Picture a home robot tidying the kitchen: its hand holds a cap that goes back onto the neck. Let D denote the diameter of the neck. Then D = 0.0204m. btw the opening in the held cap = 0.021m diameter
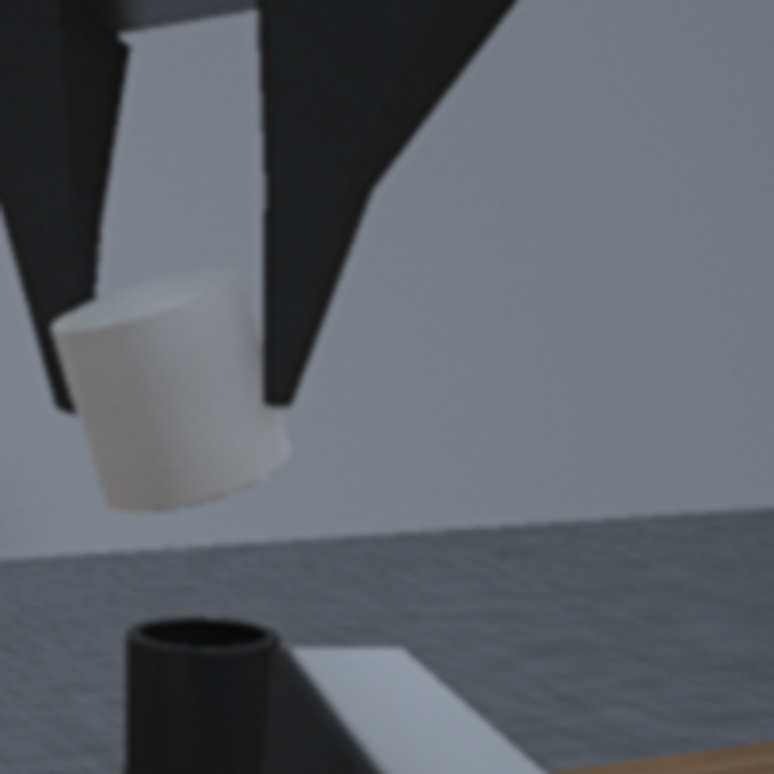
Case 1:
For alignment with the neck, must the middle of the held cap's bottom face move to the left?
no

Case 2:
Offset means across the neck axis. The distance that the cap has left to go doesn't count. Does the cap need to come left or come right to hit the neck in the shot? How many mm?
Right, 1 mm

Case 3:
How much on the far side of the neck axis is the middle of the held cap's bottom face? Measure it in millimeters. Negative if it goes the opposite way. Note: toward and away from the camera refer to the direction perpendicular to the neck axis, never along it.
-1

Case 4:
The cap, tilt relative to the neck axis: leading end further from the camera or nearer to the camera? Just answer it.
further

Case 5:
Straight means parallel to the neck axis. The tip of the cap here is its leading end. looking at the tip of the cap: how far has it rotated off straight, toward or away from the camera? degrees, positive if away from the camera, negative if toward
+10°

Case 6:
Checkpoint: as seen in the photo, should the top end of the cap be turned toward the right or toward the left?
right

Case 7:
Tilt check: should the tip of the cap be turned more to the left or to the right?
left

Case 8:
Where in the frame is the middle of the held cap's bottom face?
[195, 476]

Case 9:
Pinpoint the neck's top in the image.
[202, 633]

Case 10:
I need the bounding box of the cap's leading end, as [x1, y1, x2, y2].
[104, 441, 289, 513]

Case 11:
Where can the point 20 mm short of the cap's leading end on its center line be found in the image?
[154, 330]

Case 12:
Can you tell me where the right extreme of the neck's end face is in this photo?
[278, 635]

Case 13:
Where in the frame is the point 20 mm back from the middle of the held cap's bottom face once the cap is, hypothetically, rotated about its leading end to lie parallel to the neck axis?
[197, 321]

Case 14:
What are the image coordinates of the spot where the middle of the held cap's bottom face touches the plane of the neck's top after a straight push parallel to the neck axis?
[192, 635]

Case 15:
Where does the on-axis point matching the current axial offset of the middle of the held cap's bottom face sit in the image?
[205, 475]
